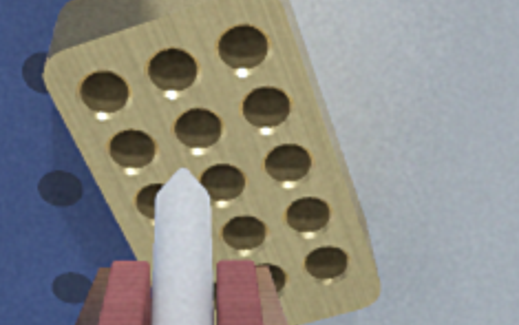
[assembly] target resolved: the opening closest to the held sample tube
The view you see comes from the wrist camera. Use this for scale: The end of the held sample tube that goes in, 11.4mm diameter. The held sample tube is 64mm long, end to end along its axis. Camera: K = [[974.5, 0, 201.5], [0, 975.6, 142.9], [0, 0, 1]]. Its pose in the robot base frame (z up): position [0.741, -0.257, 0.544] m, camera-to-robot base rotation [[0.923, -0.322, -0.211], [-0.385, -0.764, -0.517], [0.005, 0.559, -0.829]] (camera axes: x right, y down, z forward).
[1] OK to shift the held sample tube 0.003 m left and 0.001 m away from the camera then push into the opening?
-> Yes. It's already straight, so go ahead.
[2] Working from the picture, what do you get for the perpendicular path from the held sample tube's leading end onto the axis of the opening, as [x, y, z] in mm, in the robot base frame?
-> [-3.1, 0.8, 0.0]
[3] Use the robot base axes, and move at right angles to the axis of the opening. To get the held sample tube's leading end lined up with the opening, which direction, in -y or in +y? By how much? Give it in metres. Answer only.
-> +y, 0.001 m
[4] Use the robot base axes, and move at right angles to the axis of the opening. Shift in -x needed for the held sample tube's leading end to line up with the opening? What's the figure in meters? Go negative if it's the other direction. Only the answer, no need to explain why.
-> +0.003
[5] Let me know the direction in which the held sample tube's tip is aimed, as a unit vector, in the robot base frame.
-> [-0.01, 0.01, -1.00]
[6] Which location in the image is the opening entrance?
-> (172, 72)
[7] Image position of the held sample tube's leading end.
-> (183, 173)
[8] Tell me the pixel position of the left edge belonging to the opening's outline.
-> (147, 72)
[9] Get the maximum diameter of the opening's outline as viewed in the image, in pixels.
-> 50 px
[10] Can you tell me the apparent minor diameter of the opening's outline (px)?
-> 43 px
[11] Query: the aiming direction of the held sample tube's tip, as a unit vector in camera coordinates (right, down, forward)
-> [-0.01, -0.56, 0.83]
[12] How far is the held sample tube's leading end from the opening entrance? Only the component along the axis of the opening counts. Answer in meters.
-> 0.045 m
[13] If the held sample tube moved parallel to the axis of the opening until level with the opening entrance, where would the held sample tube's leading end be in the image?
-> (184, 71)
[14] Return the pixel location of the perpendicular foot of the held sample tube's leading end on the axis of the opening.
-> (168, 175)
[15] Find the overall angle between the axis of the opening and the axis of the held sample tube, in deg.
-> 0.6°
